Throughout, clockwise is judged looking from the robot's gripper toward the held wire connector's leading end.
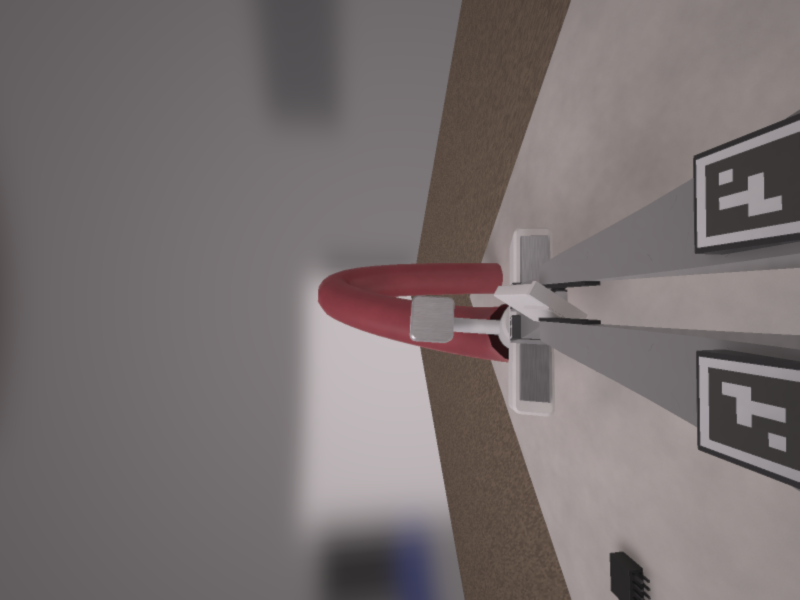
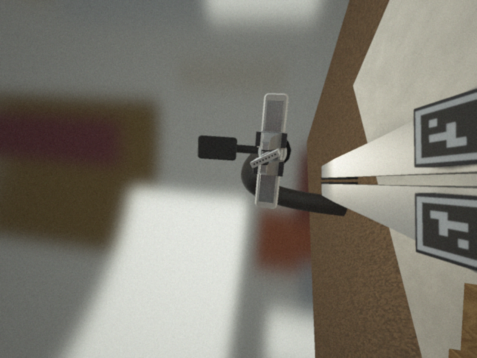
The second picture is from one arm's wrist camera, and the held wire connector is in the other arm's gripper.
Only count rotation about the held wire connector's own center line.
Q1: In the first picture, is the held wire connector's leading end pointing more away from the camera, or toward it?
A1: Away
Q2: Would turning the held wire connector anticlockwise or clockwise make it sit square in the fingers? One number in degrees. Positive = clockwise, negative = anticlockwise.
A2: -30
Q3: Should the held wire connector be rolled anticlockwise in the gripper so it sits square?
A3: Yes
